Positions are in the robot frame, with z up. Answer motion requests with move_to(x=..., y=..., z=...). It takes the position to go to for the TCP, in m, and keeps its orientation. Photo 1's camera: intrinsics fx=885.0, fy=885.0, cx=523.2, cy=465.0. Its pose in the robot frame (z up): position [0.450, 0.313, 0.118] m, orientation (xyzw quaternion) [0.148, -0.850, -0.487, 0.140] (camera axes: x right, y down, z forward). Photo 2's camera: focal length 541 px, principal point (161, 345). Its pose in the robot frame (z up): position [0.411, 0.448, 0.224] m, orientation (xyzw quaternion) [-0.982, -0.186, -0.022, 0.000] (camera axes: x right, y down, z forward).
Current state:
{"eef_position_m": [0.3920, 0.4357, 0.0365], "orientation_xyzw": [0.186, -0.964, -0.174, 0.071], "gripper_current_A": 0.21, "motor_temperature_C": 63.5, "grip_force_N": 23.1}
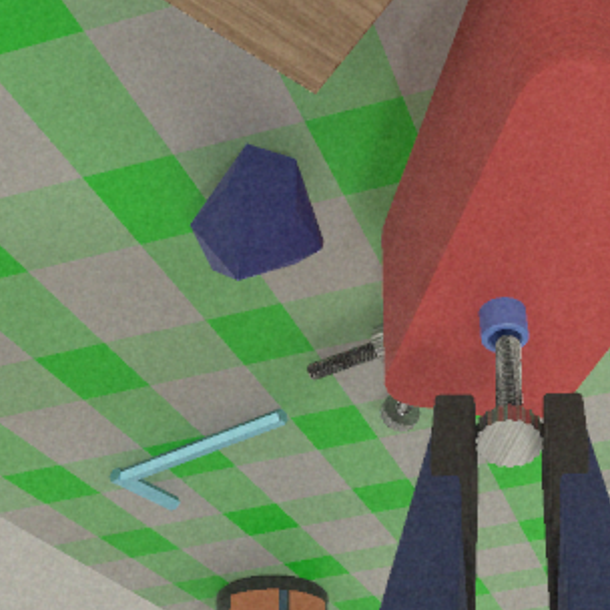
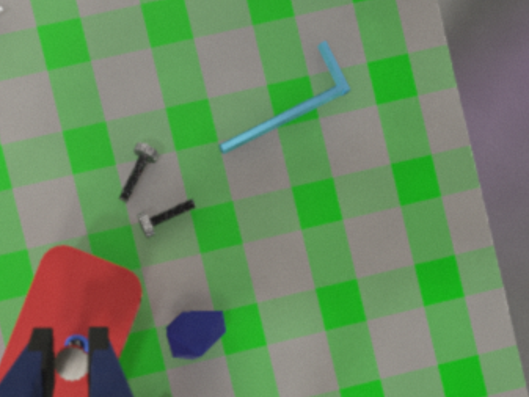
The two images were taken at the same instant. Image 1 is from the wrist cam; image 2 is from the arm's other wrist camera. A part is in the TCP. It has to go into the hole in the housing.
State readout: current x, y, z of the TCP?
[0.3920, 0.4357, 0.0365]

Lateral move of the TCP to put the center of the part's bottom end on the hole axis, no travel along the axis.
move_to(x=0.3927, y=0.4353, z=0.0365)
